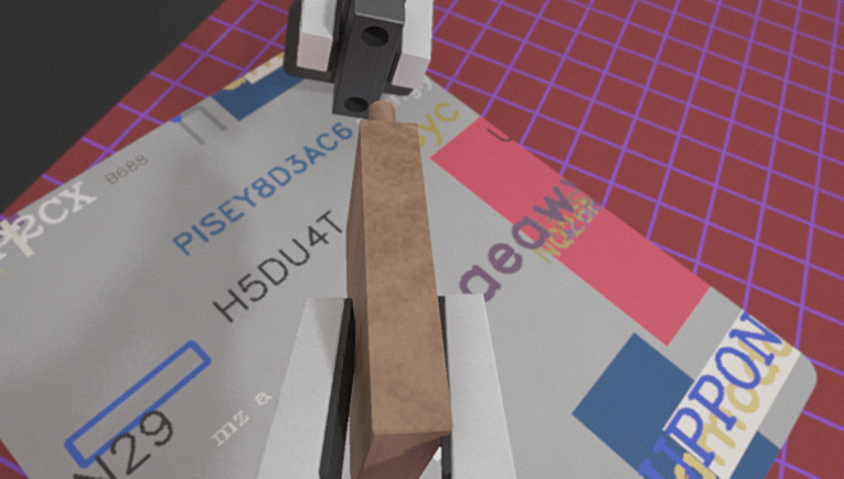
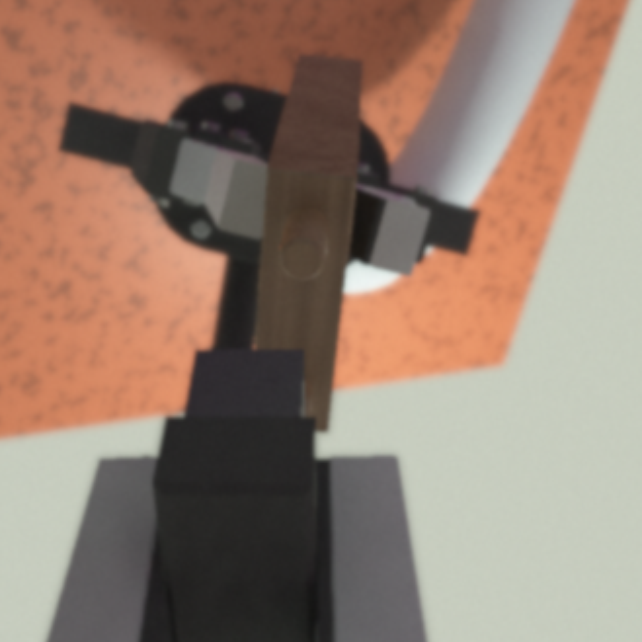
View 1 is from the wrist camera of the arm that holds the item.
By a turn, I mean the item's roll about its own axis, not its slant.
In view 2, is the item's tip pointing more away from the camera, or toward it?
Toward
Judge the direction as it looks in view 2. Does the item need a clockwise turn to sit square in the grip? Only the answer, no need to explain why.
Yes
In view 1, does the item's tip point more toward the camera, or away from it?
Away
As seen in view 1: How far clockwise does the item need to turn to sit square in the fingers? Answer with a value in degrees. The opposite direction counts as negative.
-11
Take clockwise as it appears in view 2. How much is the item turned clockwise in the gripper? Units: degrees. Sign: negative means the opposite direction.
-11
